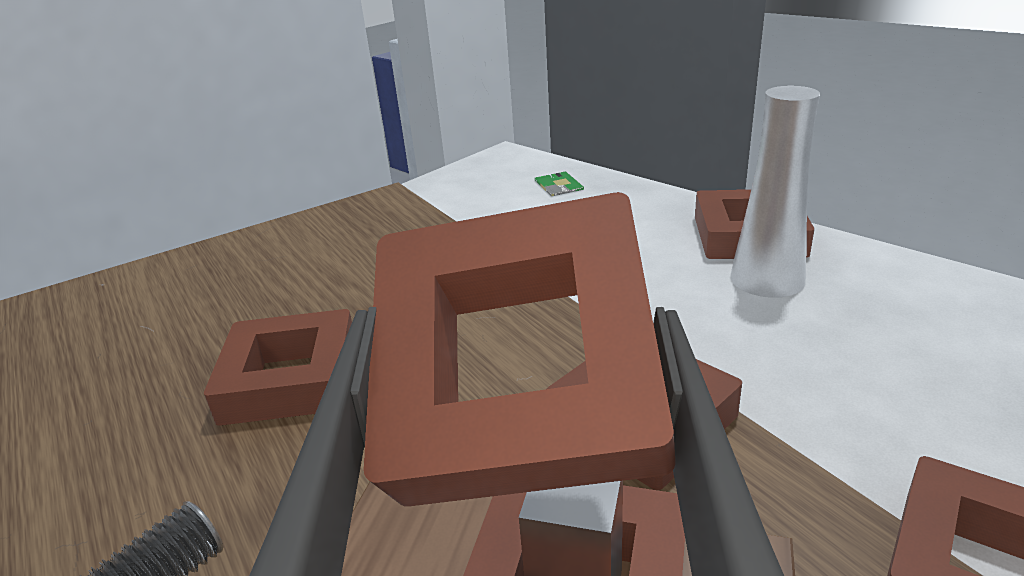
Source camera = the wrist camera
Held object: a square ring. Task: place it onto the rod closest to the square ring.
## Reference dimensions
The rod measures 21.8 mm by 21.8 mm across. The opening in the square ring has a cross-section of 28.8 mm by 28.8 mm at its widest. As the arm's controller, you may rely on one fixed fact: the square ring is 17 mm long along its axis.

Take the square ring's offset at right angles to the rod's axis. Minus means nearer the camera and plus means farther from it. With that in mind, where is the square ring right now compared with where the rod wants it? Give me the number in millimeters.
-2.8 mm
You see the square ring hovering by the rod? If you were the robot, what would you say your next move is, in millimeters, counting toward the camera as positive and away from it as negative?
-2.8 mm
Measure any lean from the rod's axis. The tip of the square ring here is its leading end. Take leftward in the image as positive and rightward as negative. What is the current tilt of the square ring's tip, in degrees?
-9°
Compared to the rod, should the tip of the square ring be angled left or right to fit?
Left.
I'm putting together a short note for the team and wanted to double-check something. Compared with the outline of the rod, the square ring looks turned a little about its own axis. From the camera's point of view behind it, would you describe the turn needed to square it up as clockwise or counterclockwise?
Clockwise
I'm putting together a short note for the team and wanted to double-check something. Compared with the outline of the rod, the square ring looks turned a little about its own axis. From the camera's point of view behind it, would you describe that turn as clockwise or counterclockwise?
Counterclockwise
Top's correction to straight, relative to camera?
27° away from the camera.
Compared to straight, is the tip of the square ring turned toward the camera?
No
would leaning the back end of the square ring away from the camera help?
yes
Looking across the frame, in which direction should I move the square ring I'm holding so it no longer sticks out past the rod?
To the right.
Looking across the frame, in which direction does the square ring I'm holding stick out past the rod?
To the left.
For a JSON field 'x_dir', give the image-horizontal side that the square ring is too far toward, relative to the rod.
left
